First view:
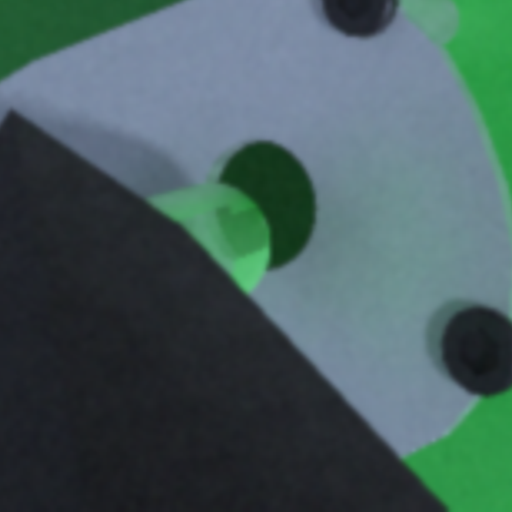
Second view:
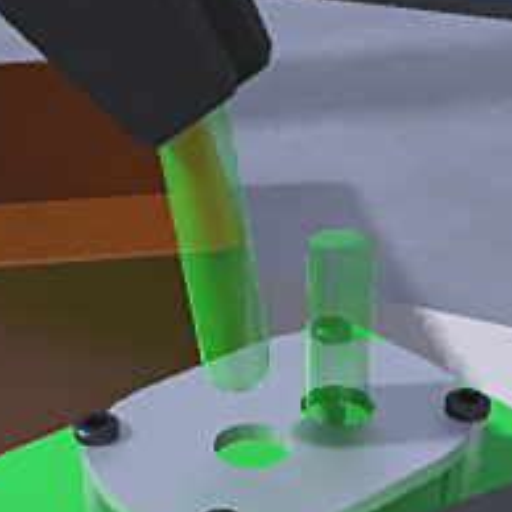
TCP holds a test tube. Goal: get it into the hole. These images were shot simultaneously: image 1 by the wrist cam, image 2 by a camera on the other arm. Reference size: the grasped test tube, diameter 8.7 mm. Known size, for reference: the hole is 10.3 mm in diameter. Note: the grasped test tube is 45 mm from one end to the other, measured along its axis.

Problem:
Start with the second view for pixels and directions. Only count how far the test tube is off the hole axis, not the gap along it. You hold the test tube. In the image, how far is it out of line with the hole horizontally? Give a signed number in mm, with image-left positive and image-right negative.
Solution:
+1.2 mm
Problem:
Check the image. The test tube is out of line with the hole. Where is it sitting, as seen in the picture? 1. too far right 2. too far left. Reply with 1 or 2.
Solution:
2
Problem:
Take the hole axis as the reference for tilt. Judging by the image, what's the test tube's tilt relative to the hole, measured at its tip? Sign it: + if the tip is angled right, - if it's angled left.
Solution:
8°
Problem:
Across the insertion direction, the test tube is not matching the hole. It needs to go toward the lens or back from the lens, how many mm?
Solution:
Toward the lens, 2.1 mm.
